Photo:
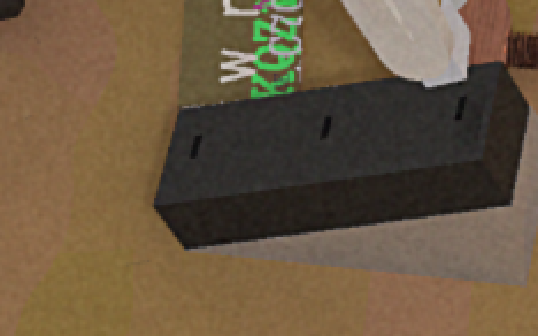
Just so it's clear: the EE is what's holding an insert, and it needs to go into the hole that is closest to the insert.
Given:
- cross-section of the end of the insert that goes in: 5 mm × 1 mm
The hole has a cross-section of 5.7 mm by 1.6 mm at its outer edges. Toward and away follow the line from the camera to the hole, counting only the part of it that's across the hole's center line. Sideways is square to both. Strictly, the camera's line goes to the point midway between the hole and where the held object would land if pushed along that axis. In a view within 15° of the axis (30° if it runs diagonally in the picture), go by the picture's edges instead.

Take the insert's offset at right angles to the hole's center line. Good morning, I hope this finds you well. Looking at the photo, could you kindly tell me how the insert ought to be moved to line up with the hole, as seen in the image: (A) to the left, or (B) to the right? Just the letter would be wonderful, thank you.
A
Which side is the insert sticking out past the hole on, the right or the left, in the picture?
right
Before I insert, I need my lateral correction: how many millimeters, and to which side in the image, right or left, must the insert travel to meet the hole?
3 mm, left
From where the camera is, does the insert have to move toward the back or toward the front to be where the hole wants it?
front
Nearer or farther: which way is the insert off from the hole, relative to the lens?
Farther
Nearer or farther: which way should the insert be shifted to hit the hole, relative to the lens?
Nearer
